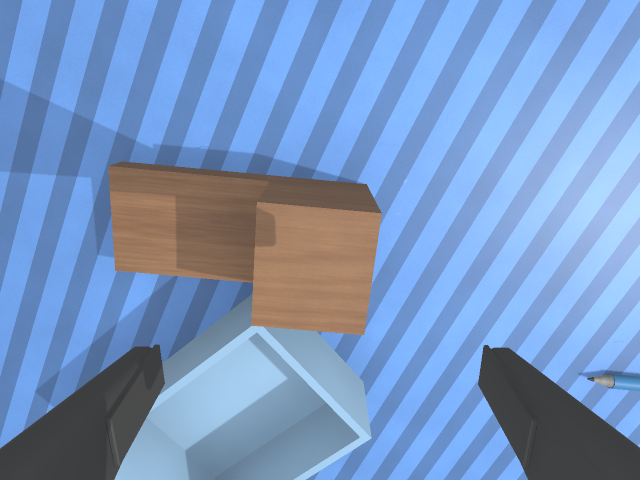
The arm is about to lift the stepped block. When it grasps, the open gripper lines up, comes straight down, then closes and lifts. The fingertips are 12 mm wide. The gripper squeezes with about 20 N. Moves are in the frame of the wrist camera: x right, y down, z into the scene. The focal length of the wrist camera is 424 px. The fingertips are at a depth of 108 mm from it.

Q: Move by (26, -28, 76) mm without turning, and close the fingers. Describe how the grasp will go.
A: A finger hits the stepped block on the way in.

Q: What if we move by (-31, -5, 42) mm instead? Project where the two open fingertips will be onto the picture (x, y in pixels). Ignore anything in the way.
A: (117, 316) and (346, 316)

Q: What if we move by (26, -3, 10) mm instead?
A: (269, 342) and (559, 342)

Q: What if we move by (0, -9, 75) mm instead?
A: (227, 292) and (414, 293)
